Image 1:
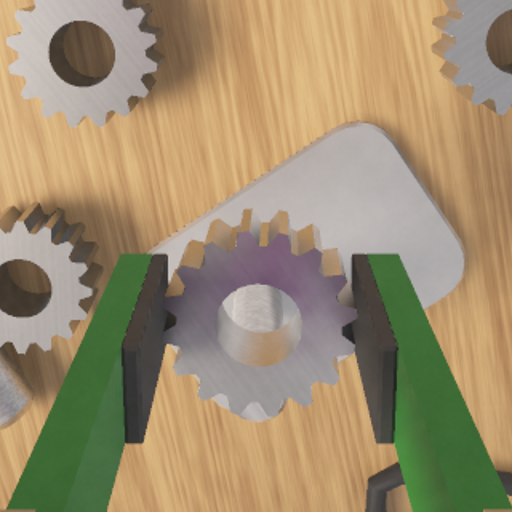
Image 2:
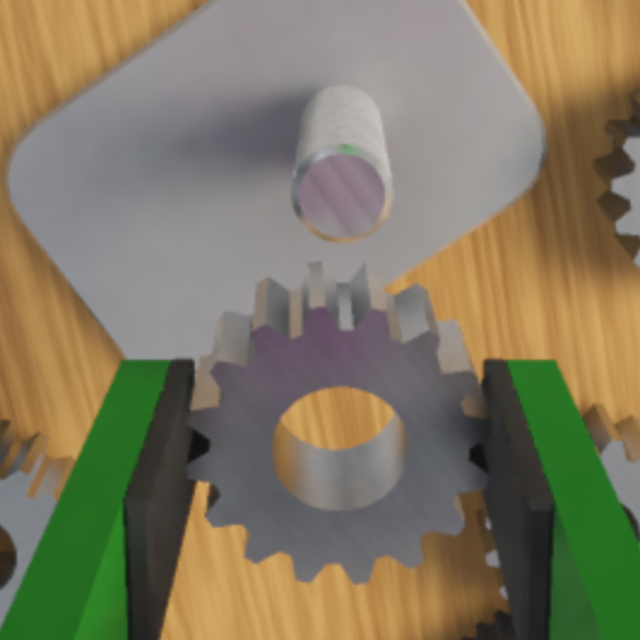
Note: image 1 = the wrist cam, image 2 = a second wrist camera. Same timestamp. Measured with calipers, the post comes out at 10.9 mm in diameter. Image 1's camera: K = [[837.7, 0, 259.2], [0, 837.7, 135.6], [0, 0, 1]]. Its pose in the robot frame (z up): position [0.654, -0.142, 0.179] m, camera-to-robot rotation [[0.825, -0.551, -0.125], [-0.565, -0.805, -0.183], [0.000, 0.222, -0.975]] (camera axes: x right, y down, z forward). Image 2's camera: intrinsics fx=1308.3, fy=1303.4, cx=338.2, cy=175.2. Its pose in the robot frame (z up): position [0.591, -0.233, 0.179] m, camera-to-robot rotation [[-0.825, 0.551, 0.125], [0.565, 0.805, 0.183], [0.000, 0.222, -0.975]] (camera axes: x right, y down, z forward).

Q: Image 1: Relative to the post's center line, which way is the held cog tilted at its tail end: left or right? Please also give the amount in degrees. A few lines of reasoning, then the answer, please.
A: Leading end at [261, 294]
10 mm back along its center line: [259, 318]
If it were straight, that would be at [261, 320]
The difference has a component of 1.8 px left
At about 6.4 px/mm, that's 1.8 / 6.4 = 0.3 mm
Its tail end leans asin(0.3 / 10) = 2° that way, so its leading end points right
Answer: left, 2°
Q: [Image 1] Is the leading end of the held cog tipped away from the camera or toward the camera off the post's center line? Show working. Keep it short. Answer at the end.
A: Leading end at [261, 294]
10 mm back along its center line: [259, 318]
If it were straight, that would be at [261, 320]
The difference has a component of 2.8 px toward the camera
At about 5.93 px/mm, that's 2.8 / 5.93 = 0.5 mm
Its tail end leans asin(0.5 / 10) = 3° that way, so its leading end points away from the camera
Answer: away
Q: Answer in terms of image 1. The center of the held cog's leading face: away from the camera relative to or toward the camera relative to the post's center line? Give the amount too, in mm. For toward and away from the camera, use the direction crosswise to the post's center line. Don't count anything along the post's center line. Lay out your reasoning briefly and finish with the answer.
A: Image 1: leading end at [261, 294], post at [257, 397]
Image 2: leading end at [336, 393], post at [342, 196]
Let g be the gap along the axis, d the offset away from image 1's camera, and s the offset to the right in image 1
s ≈ 0.6 mm
In image 1 it looks -16.4 mm out along the axis: 0.5 g + 0.86 d = -16.4
In image 2 it looks 21.1 mm out along the axis: 0.24 g - 0.97 d - 0.01 s = 21.1
Solving: g = 3.2 mm, d = -21.0 mm
Answer: toward, 21.0 mm
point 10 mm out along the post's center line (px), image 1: [257, 429]
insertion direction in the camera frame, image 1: [0.00, -0.22, 0.98]
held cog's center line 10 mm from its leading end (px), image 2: [339, 435]
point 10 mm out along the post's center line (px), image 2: [342, 220]
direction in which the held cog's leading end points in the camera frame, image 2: [-0.03, -0.27, 0.96]
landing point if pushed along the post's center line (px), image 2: [336, 381]
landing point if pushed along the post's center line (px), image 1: [261, 287]
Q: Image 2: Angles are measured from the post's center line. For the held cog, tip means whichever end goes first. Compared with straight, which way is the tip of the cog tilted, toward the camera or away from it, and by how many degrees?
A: Toward the camera, 3°
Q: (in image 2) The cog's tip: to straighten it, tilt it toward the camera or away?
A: Away, by 3°.
